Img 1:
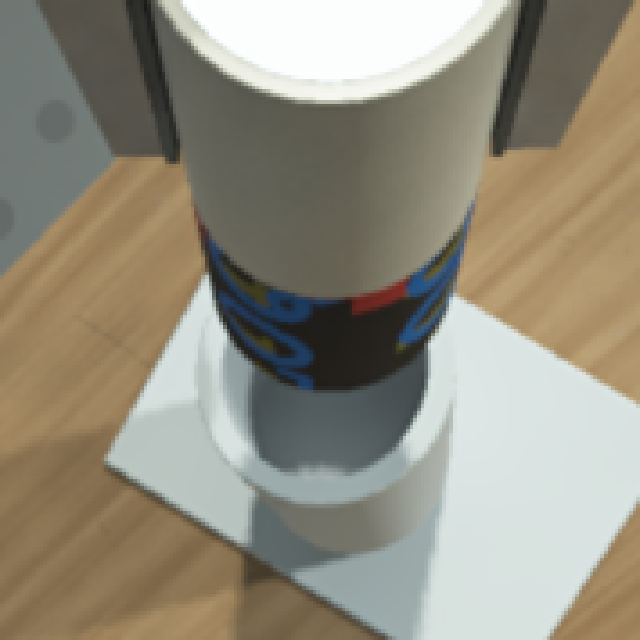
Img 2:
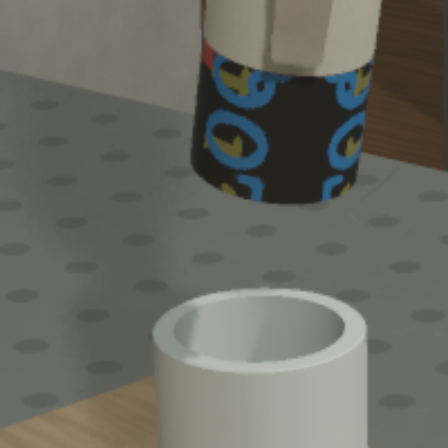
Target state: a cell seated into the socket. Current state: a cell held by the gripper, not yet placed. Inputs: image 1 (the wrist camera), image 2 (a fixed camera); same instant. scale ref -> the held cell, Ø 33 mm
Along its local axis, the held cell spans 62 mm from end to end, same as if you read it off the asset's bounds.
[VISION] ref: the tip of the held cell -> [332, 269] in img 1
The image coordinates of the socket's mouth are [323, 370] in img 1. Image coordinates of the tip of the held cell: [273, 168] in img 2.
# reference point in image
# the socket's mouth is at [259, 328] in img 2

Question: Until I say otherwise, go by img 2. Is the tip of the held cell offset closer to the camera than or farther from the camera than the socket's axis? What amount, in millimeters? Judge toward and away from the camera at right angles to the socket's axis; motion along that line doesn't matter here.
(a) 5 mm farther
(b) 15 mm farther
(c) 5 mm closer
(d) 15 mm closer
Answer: c
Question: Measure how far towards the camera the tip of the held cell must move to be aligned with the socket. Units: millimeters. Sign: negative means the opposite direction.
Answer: -5
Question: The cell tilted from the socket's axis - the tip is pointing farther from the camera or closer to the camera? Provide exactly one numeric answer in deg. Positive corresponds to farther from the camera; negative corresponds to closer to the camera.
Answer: 5.4
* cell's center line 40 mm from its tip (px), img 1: [334, 69]
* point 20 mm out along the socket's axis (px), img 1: [311, 335]
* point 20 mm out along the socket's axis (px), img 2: [256, 235]
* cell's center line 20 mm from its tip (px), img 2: [284, 74]
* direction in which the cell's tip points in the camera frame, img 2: [-0.11, 0.83, 0.54]
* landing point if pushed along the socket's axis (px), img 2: [277, 336]
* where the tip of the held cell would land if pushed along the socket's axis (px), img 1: [351, 346]
